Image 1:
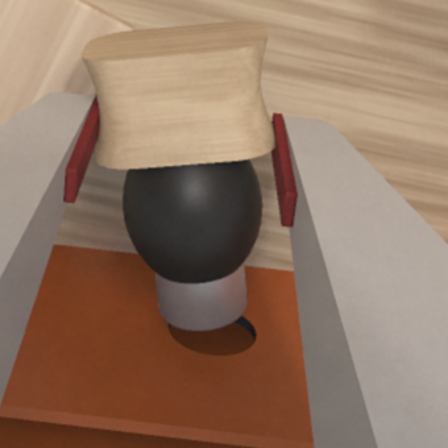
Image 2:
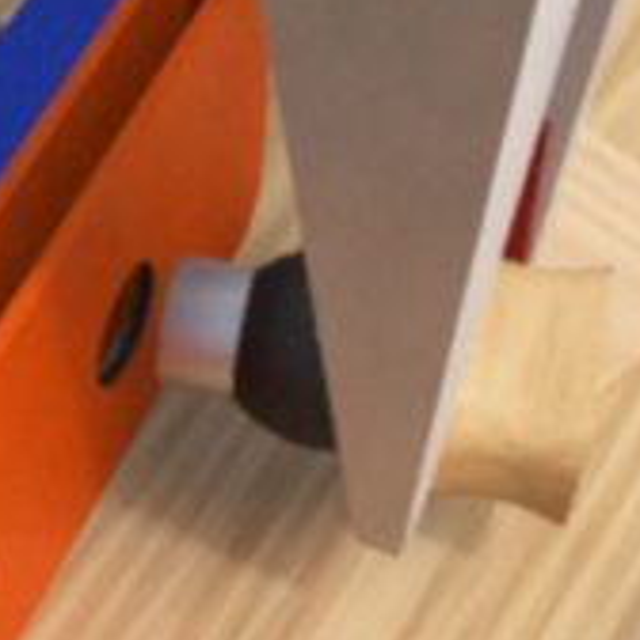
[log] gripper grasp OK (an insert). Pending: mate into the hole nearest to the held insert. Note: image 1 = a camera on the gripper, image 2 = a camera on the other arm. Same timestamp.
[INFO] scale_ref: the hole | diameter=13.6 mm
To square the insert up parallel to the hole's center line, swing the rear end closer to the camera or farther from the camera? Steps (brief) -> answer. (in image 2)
If it were straight, the insert would be seen about 75° from end-on
It's seen about 82° from end-on
Its rear end leans 82 - 75 = 7° farther from the camera, so its tip points closer to the camera
Answer: Closer
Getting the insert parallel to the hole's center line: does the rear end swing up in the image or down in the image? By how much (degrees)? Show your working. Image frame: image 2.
Tip at (170, 319)
30 mm back along its center line: (469, 374)
If it were straight, that would be at (454, 420)
The difference has a component of 48.6 px up in the image
At about 10.3 px/mm, that's 48.6 / 10.3 = 4.7 mm
Its rear end leans asin(4.7 / 30) = 9° that way, so its tip points down in the image
Answer: 9 deg down
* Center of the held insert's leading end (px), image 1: (203, 307)
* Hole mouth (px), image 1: (212, 329)
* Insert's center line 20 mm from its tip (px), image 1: (190, 184)
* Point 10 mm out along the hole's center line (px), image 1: (219, 270)
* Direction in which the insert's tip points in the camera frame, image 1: [0.11, 0.96, 0.24]
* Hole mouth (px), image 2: (125, 324)
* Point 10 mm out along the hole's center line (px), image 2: (217, 357)
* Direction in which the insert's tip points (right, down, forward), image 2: [-0.98, -0.19, 0.11]
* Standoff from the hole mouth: 4.1 mm
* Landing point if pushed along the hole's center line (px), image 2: (133, 306)
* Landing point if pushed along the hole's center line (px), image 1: (200, 331)
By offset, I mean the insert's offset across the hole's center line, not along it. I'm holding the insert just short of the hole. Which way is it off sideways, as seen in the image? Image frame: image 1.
Left.
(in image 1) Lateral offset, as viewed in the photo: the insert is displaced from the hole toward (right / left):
Left
